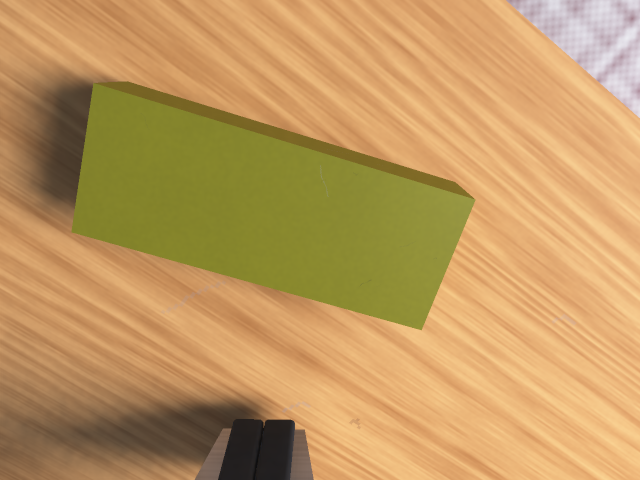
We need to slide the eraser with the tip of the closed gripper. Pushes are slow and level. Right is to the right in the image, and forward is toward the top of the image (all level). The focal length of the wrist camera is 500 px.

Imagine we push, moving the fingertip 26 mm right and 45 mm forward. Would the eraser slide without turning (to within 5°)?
No

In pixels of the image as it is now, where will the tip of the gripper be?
(437, 204)

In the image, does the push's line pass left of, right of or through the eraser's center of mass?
Right of it
